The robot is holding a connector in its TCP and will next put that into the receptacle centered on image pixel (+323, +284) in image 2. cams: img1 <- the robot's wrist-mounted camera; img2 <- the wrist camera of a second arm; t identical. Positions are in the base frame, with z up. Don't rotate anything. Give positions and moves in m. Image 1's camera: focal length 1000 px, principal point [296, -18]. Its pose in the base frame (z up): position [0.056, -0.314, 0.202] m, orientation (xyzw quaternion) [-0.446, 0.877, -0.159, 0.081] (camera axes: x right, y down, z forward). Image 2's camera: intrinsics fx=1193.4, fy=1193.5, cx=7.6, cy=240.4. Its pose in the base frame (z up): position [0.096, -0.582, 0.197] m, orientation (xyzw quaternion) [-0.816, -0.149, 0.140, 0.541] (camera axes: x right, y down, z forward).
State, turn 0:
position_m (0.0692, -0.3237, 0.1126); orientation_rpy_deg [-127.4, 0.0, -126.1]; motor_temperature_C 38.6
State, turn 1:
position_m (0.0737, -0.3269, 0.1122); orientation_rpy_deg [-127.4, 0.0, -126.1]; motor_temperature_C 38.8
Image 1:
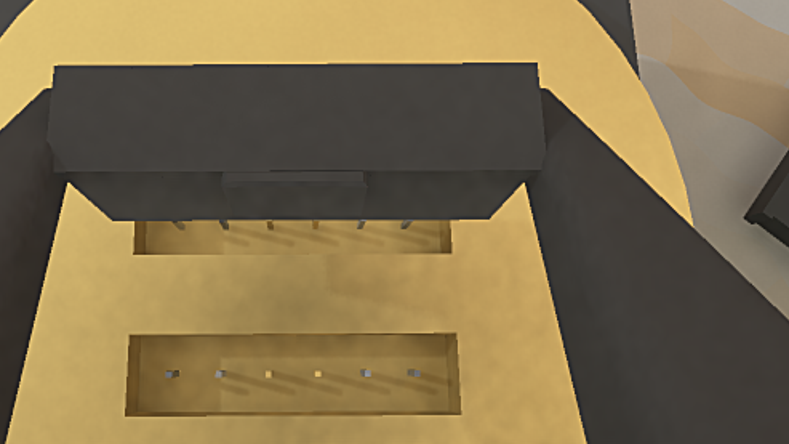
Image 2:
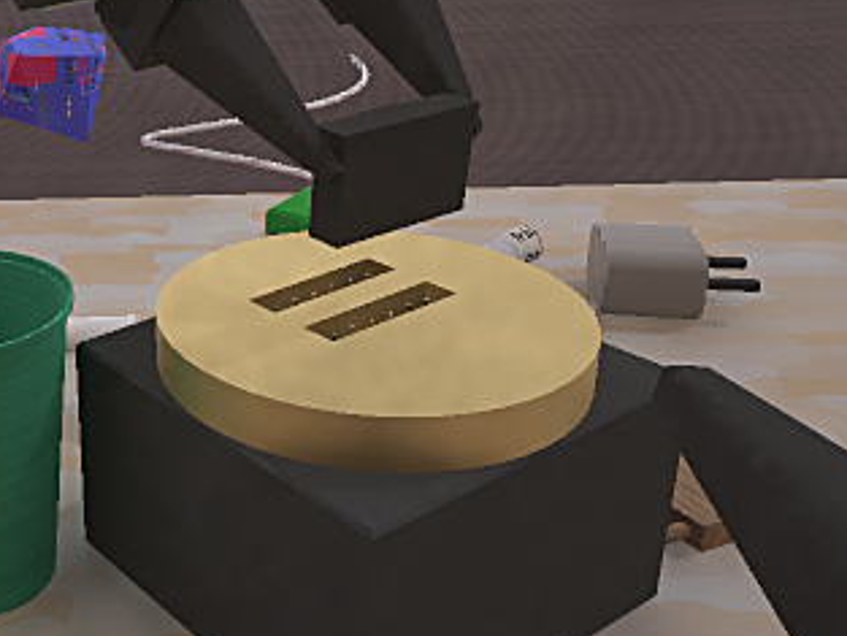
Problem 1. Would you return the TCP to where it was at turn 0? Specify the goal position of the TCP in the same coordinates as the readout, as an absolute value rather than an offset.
(0.0692, -0.3237, 0.1126)
